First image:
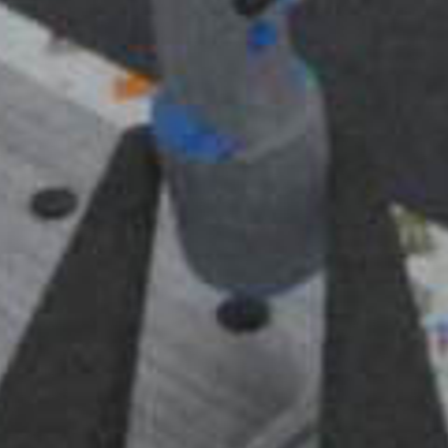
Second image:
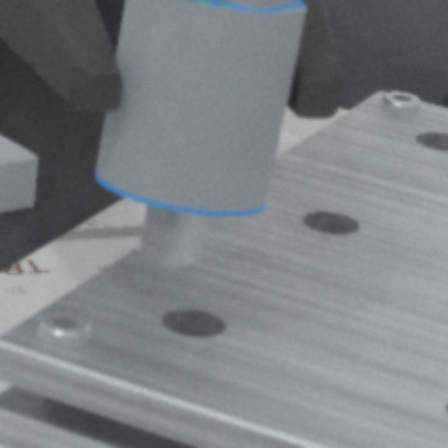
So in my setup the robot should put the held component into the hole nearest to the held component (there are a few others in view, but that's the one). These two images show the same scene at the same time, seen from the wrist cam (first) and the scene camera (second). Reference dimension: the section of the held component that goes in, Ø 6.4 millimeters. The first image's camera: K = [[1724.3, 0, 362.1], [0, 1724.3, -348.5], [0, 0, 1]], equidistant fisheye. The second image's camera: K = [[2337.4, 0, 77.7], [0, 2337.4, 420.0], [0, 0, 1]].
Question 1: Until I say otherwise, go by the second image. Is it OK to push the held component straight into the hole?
Not yet. Swing the held component's tail end 3.7° left and 6.6° to the near side, pivoting on its tip. Shift the held component 4 mm right and 1 mm to the near side. Then slide it straight in.

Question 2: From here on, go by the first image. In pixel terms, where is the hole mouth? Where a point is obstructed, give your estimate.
(243,313)

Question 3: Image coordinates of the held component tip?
(269,280)

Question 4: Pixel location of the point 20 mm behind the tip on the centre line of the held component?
(244,156)

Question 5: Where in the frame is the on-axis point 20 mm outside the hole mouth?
(235,184)

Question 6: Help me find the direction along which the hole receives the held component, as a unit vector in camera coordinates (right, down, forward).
[0.00, 0.93, 0.37]

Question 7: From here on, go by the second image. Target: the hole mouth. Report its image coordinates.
(194,323)

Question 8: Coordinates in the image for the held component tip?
(168,256)

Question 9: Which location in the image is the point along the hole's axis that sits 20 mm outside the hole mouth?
(216,143)

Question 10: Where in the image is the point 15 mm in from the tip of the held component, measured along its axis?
(194,116)

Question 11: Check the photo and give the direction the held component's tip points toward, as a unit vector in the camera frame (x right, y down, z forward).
[-0.17, 0.92, 0.35]

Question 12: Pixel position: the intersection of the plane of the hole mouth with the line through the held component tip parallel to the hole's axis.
(160,316)

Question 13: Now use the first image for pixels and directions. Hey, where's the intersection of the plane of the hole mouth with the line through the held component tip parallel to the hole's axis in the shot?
(271,322)

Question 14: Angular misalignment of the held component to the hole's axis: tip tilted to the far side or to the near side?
far side

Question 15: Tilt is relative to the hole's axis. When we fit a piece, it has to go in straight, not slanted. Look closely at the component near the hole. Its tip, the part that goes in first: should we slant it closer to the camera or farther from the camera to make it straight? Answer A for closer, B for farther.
A
